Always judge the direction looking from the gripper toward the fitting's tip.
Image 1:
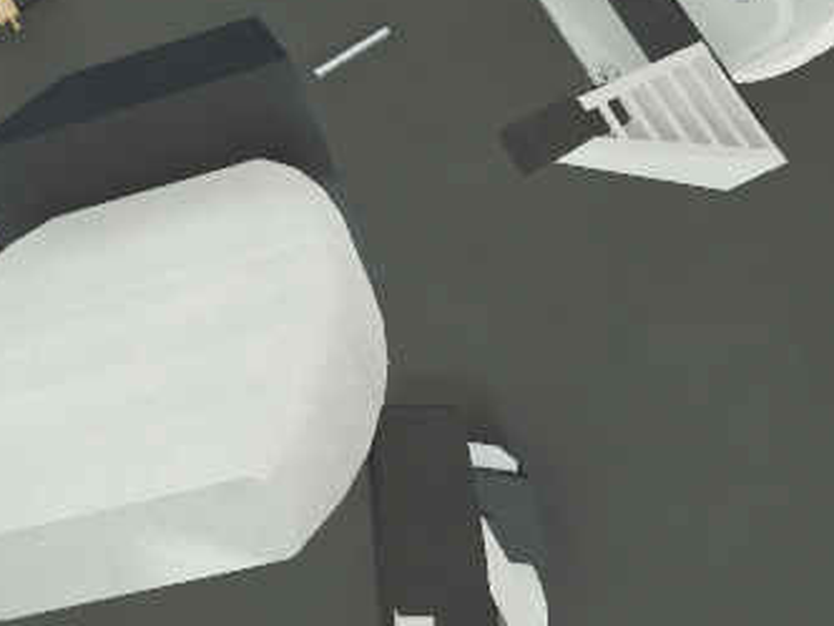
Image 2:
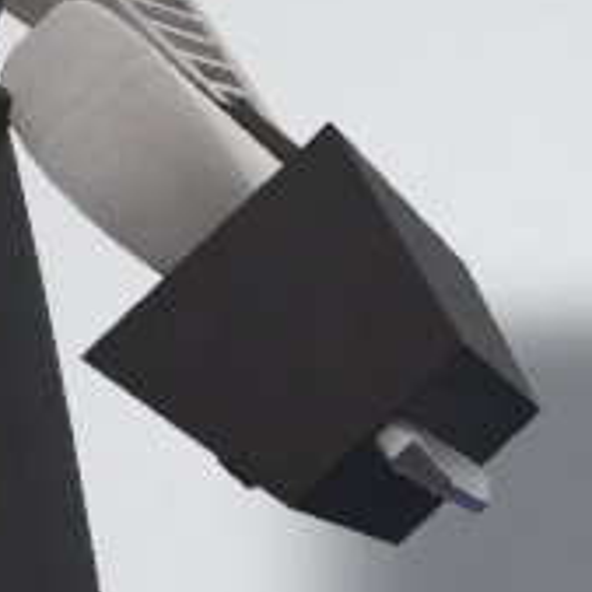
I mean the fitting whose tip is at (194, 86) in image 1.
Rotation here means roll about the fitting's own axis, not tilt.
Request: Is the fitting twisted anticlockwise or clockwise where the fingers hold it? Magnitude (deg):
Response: 19° anticlockwise
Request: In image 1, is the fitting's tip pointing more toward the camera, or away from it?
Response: Away
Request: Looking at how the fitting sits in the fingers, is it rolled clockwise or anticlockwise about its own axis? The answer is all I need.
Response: Anticlockwise
